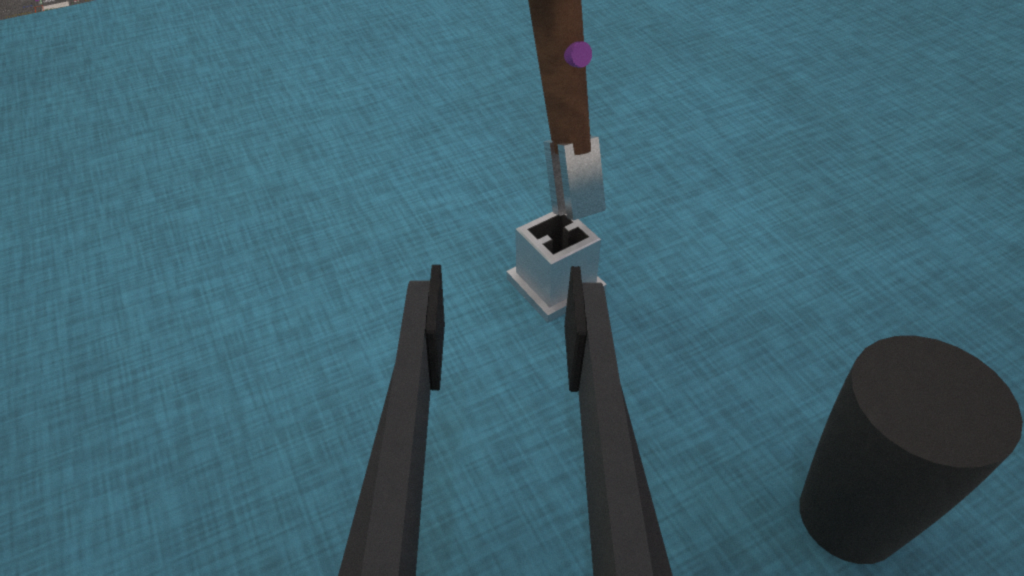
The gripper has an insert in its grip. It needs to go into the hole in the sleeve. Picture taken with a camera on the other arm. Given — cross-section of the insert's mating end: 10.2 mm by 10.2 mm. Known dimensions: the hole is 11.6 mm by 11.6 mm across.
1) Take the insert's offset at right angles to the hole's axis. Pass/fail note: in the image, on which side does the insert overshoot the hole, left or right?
Right
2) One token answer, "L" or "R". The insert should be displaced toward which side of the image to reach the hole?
L
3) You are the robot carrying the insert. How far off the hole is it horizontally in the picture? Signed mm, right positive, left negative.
+5.3 mm
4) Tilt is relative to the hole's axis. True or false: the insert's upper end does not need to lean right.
false
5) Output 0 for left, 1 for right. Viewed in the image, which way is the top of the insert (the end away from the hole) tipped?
0
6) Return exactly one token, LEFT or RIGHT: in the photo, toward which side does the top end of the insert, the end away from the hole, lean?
LEFT
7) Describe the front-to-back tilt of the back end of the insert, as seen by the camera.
Leaning away from the camera
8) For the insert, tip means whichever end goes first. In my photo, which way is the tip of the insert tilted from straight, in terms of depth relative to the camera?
Toward the camera
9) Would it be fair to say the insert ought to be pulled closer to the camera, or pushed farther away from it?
pulled
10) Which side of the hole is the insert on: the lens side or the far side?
the far side
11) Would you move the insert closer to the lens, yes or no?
Yes
